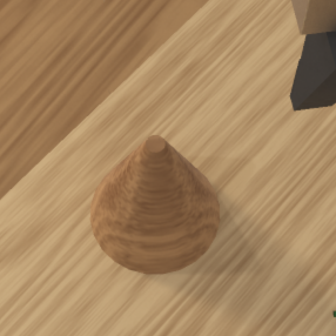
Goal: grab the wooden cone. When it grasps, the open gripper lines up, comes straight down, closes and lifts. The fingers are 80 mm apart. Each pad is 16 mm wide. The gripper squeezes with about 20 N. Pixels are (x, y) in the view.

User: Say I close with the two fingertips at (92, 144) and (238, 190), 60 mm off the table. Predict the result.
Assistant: It's held firmly, and lifts cleanly.
